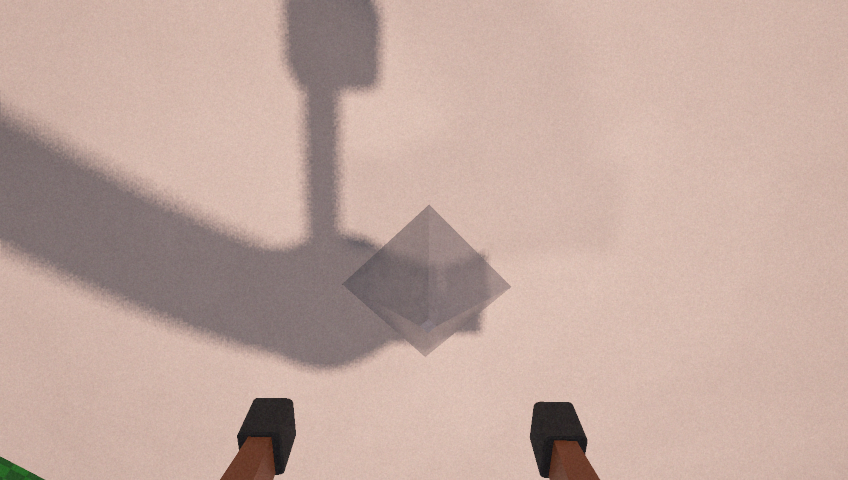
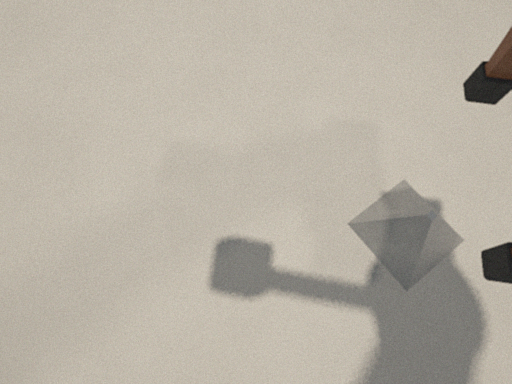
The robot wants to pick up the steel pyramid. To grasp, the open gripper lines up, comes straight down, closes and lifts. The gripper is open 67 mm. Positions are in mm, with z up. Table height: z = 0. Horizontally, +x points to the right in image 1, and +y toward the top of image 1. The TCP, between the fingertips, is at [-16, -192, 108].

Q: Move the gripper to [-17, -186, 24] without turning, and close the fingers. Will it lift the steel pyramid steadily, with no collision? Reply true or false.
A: false

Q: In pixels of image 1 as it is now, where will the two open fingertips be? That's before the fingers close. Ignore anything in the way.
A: [336, 271] and [490, 273]

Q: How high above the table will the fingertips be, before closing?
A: 24 mm

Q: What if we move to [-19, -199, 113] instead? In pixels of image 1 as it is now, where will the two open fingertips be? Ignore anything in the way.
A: [284, 450] and [524, 453]

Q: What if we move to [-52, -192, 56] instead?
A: [230, 323] and [408, 326]

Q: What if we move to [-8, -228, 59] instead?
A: [351, 405] and [518, 407]
